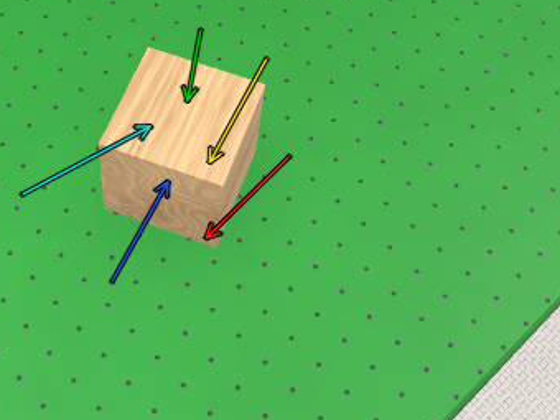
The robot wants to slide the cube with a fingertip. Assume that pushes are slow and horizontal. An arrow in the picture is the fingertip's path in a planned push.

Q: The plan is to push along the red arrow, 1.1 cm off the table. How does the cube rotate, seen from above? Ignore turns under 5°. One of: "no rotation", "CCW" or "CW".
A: CW
